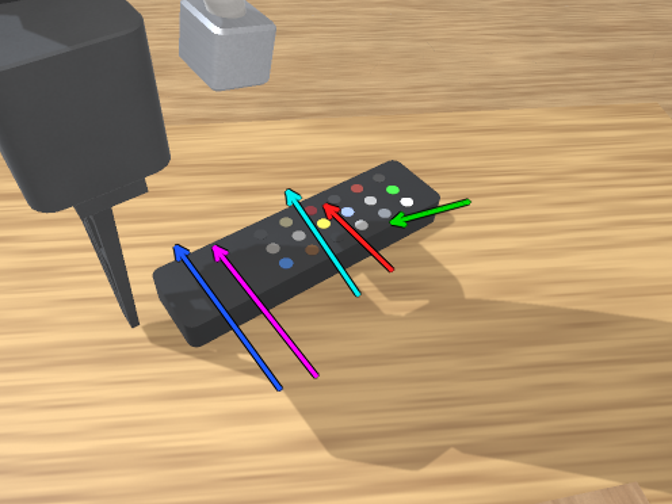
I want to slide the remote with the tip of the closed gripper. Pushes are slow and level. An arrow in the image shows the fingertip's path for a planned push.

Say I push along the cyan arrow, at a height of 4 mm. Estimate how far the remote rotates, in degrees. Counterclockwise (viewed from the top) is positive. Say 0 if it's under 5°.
44
